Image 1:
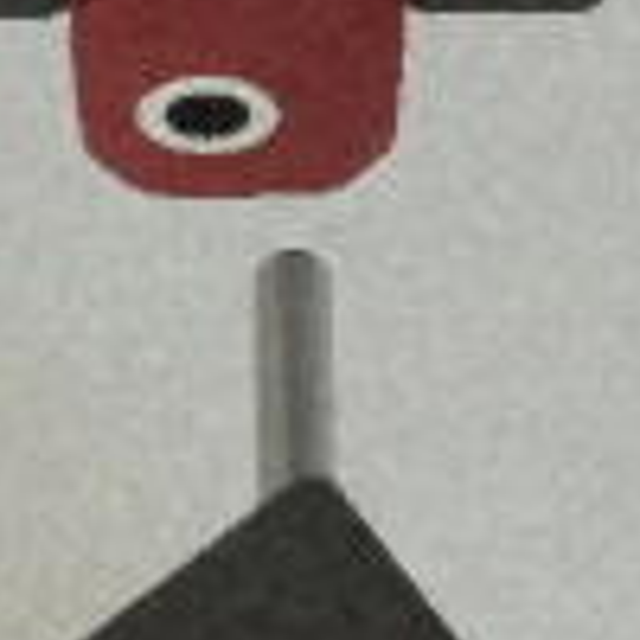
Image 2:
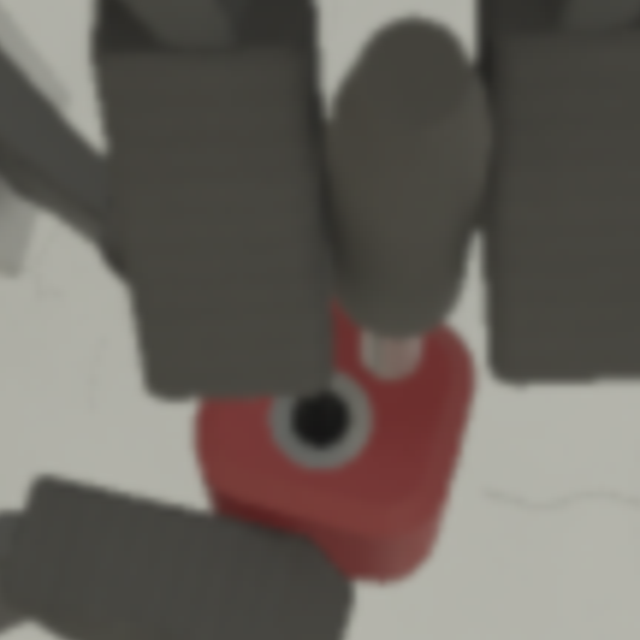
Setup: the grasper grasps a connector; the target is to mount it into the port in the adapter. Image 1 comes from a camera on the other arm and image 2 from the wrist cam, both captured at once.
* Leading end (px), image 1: (292, 262)
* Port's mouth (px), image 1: (207, 115)
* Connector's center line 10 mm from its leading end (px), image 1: (295, 443)
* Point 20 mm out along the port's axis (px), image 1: (207, 481)
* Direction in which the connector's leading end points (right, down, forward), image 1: [0.00, -0.92, 0.39]
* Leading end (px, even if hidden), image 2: (391, 351)
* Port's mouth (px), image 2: (320, 418)
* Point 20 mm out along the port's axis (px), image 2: (317, 341)
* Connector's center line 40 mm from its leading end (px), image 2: (408, 139)
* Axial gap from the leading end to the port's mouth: 6.3 mm
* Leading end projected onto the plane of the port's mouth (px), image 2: (389, 375)
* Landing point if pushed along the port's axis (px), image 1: (290, 154)
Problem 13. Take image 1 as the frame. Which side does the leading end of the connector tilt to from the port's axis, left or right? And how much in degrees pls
0°
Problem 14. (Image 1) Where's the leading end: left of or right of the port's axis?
Right
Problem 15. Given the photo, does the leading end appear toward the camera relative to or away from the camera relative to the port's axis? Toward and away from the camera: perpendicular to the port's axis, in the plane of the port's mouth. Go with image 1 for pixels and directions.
Away
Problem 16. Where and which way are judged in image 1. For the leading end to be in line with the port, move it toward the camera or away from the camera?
Toward
